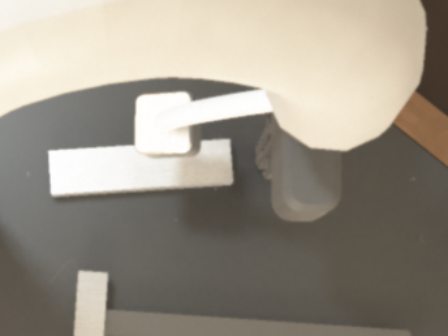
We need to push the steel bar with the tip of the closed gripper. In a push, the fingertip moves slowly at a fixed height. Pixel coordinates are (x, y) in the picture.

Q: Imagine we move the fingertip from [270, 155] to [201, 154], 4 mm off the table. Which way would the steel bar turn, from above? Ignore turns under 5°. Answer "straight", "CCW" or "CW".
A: straight
